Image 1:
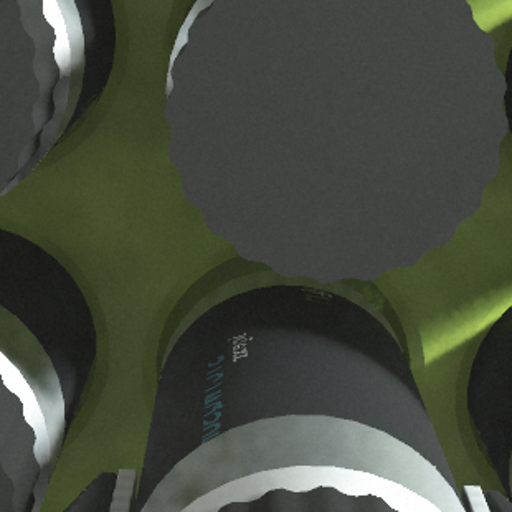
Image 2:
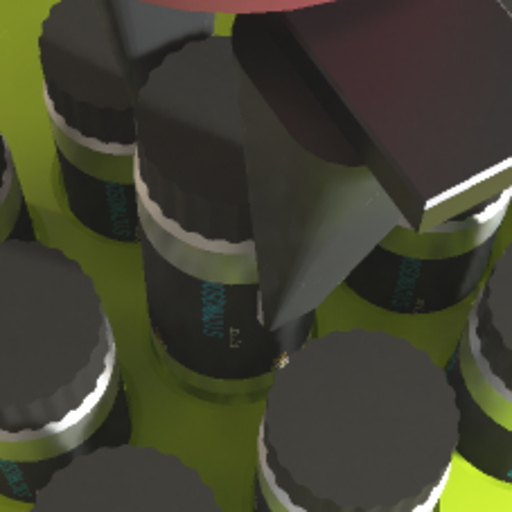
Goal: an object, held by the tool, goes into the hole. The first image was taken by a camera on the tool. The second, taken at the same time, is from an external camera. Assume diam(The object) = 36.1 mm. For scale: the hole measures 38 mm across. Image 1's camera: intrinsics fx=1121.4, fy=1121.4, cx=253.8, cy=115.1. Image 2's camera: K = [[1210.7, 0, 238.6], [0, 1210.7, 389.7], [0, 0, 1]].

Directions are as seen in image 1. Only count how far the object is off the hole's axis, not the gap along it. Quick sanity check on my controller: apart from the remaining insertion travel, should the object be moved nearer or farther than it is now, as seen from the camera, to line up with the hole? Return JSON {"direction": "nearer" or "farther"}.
{"direction": "nearer"}
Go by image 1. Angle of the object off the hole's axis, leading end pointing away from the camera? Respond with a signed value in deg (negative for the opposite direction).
1
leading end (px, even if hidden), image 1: [283, 383]
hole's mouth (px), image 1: [283, 373]
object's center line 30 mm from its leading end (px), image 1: [292, 482]
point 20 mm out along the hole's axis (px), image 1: [287, 434]
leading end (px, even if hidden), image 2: [231, 323]
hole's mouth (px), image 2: [233, 326]
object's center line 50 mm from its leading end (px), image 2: [235, 202]
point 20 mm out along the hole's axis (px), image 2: [234, 283]
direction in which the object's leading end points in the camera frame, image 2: [-0.02, 0.40, 0.92]
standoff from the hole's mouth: 2.1 mm
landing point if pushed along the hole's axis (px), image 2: [231, 327]
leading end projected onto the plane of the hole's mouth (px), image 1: [282, 378]
